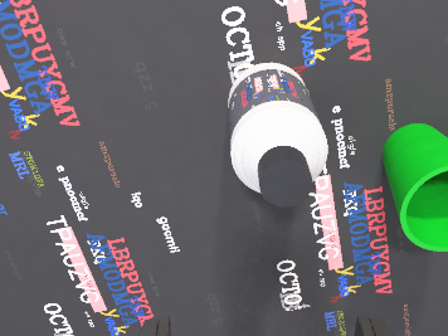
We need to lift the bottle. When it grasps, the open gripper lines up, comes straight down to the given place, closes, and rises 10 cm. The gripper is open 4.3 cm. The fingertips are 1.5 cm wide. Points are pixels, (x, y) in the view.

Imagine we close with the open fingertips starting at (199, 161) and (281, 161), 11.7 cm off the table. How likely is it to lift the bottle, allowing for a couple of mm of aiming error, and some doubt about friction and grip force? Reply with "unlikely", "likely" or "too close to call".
unlikely
